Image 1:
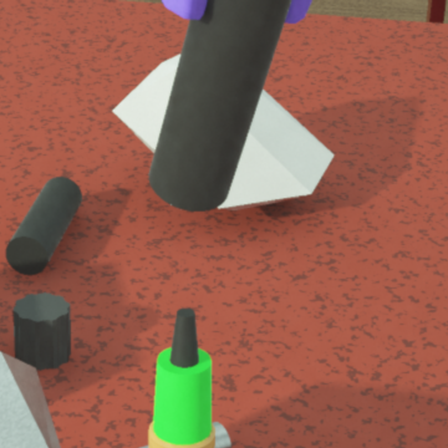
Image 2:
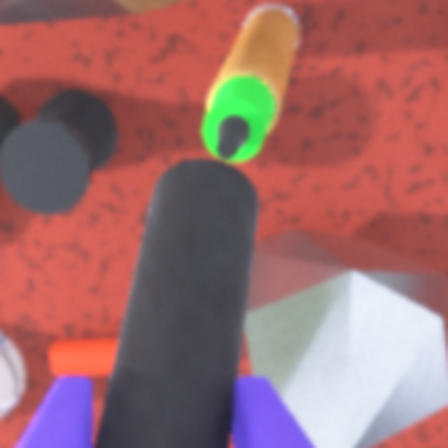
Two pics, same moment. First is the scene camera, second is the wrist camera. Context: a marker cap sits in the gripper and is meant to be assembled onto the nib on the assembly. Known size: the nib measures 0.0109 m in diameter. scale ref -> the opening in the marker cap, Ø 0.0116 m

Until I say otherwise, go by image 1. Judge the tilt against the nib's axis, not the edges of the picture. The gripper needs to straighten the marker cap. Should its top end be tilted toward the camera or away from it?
away

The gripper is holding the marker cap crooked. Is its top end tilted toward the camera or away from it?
toward

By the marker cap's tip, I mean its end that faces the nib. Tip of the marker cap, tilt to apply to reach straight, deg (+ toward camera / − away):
16°

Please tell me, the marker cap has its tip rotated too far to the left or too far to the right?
Too far to the left.

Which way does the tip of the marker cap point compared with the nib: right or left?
Left

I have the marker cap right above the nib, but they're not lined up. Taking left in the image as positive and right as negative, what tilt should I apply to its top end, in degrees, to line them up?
11°
